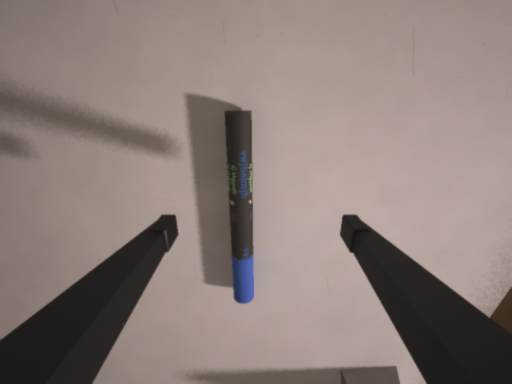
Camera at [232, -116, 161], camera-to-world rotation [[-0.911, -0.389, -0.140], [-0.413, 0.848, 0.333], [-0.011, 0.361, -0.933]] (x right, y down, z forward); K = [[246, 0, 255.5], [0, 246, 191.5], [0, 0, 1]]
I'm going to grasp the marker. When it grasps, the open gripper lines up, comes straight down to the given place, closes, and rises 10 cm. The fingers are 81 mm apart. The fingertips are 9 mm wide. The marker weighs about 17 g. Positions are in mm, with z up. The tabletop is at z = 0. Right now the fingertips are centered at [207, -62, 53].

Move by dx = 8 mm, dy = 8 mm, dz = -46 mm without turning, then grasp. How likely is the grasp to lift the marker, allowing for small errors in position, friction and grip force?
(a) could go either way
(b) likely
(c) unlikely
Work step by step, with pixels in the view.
Open fingertips: [182, 196] and [302, 196]
Their height above the table: 7 mm
Way in: clear.
The fingers overlap it by 9 mm from their tips.
Width at the pads: 15 mm
Once gripped, the pads press on it head-on.
Weight: about 17 g
Center of mass: [241, 217], 15 mm horizontally from the middle of where it's gripped
The pads can hold that.
Answer: b
